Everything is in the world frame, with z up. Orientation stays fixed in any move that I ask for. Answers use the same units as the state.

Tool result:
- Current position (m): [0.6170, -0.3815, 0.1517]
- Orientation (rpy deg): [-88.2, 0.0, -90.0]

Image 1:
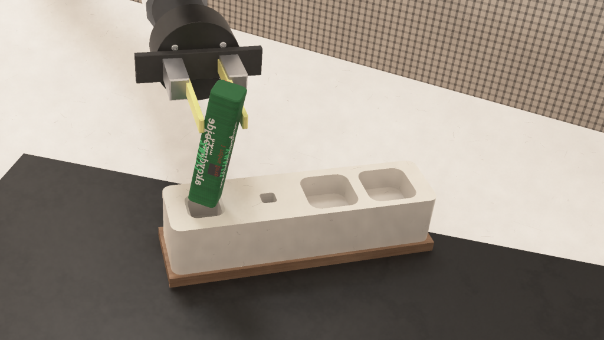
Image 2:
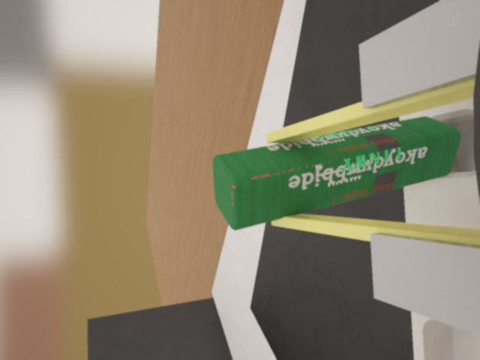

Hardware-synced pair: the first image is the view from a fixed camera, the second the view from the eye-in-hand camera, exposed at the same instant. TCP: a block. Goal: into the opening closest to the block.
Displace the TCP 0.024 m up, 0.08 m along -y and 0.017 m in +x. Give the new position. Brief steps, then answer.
Now at [0.6170, -0.3815, 0.1517]
Move by [0.0170, -0.0800, 0.0240]
x: 0.6170 + 0.0170 = 0.6340
y: -0.3815 - 0.0800 = -0.4615
z: 0.1517 + 0.0240 = 0.1757
So: [0.6340, -0.4615, 0.1757]
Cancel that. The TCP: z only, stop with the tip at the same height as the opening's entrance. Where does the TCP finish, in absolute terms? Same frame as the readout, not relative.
[0.6170, -0.3815, 0.1442]
